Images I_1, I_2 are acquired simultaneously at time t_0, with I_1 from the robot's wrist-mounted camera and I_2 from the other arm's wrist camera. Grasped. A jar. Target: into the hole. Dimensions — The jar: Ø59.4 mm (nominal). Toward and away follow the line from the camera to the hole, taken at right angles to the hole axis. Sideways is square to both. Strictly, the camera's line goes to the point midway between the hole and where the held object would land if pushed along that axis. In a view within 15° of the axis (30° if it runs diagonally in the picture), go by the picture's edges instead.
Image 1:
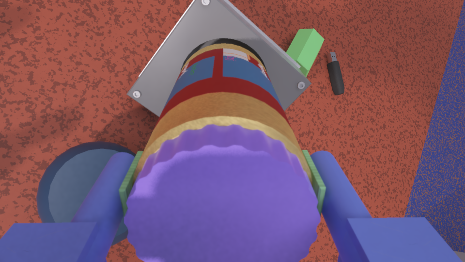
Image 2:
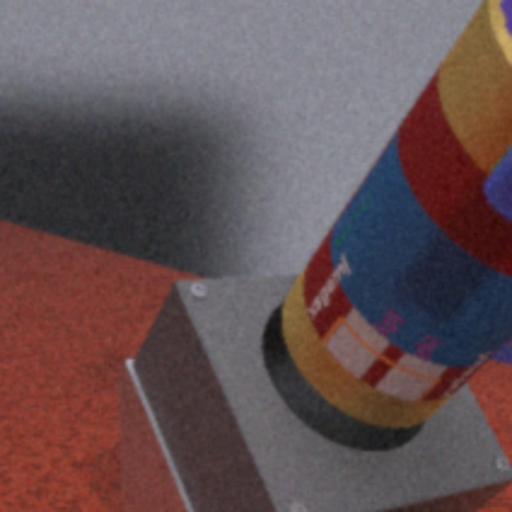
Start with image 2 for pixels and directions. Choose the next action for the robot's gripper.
It's lined up and straight, so guide it straight in.
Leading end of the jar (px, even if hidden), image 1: (223, 89)
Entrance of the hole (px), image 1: (223, 83)
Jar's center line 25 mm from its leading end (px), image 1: (223, 103)
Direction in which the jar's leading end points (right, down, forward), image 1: [-0.02, -0.45, 0.89]
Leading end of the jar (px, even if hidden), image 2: (365, 349)
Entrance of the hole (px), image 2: (349, 369)
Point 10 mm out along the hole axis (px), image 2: (363, 351)
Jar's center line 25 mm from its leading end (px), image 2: (405, 300)
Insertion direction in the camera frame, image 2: [-0.46, 0.46, 0.76]
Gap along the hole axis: 11.2 mm
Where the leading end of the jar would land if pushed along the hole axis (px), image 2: (348, 369)
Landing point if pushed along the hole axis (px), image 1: (223, 83)
